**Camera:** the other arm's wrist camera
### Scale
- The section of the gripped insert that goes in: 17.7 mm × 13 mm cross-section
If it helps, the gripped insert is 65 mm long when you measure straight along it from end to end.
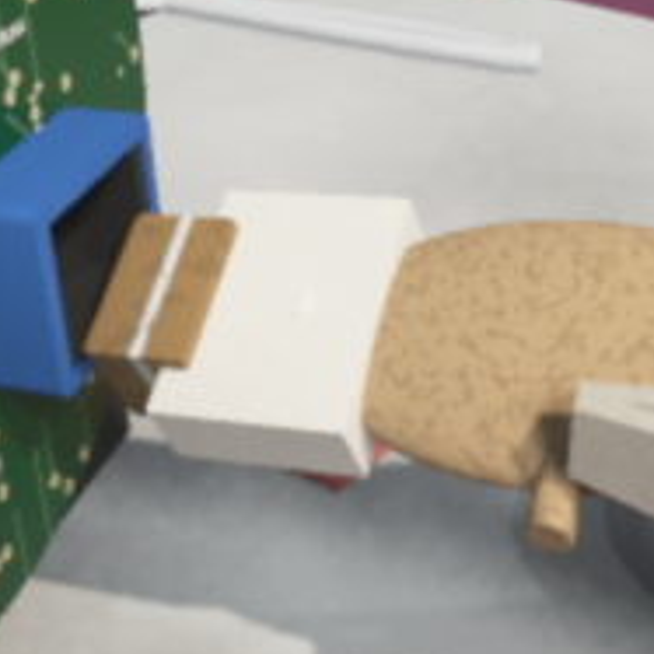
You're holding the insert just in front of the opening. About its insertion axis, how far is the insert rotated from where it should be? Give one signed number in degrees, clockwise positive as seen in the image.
-27°
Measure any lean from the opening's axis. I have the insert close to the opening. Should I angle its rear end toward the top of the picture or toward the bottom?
Bottom
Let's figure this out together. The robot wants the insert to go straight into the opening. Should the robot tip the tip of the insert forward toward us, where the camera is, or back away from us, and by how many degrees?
Forward toward us, 4 degrees.
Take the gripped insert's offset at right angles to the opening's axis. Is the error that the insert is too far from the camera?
Yes
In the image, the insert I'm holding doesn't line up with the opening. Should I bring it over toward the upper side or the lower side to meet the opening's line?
upper
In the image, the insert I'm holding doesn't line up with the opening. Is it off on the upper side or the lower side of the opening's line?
lower
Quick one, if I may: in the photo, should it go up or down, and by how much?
Up, 6 mm
